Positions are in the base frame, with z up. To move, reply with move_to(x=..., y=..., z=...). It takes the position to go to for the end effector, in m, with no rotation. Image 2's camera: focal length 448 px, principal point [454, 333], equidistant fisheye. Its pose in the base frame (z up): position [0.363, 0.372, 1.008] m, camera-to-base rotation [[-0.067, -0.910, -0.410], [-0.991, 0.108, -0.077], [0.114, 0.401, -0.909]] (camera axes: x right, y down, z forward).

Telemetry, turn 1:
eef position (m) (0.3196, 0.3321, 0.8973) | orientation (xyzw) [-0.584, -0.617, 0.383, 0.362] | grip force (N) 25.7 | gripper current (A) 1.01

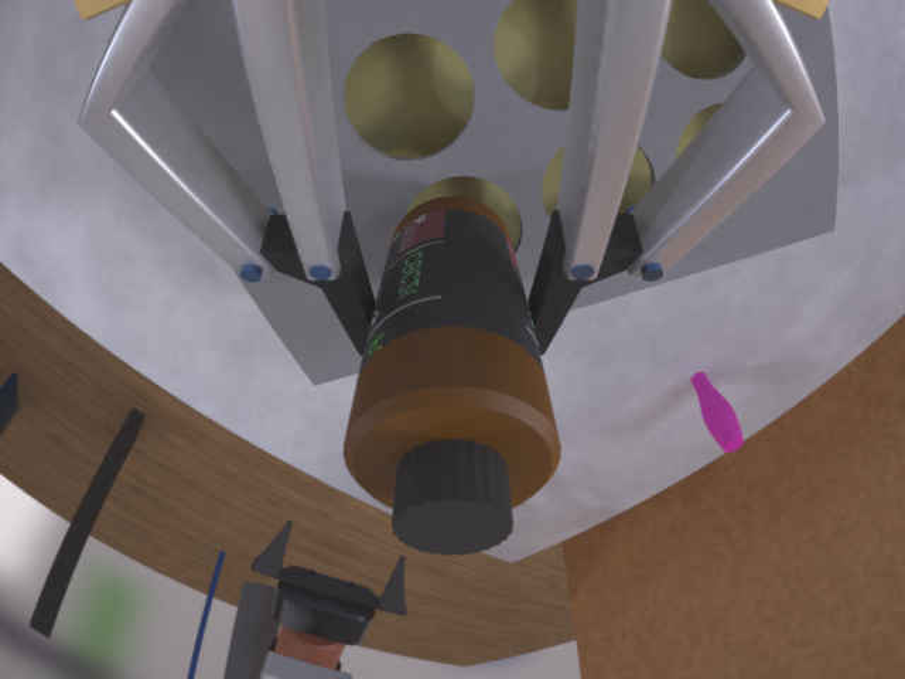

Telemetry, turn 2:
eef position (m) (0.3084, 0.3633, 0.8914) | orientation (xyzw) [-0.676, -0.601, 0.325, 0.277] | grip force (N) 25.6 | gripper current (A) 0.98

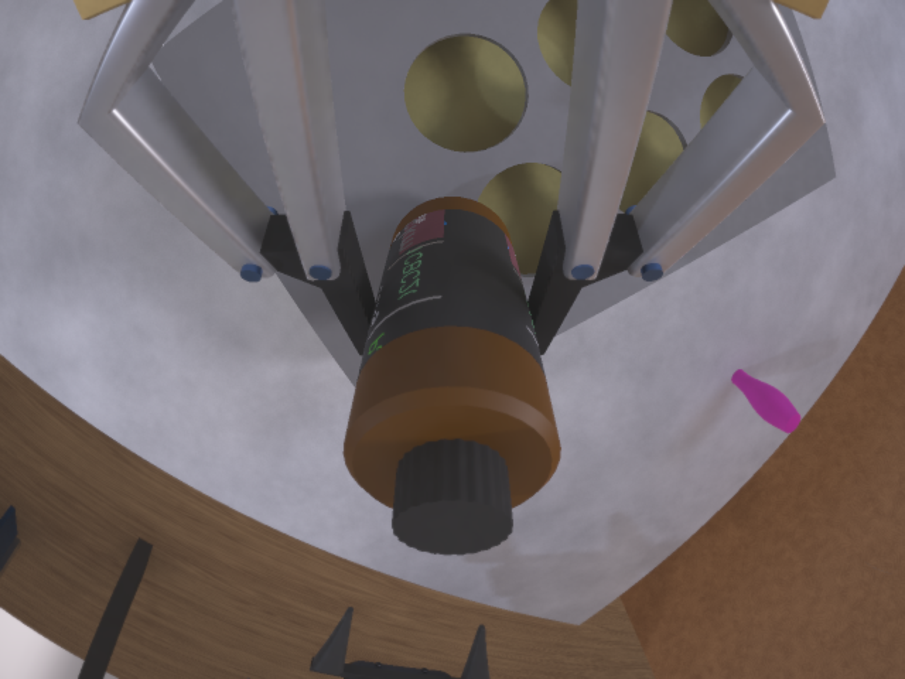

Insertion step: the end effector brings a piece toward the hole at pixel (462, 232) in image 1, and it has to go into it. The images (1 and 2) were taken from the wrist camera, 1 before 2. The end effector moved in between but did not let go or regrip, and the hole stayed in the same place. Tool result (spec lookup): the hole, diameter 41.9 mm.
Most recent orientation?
[-0.676, -0.601, 0.325, 0.277]
